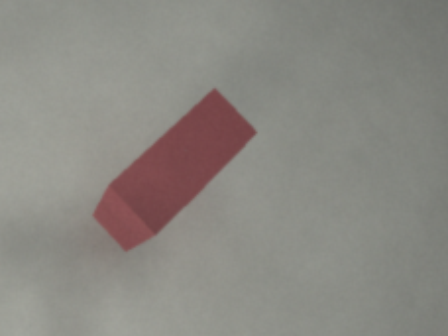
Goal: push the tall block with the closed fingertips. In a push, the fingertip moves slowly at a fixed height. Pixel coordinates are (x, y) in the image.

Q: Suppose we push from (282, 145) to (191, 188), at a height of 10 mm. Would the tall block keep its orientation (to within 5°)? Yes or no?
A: No
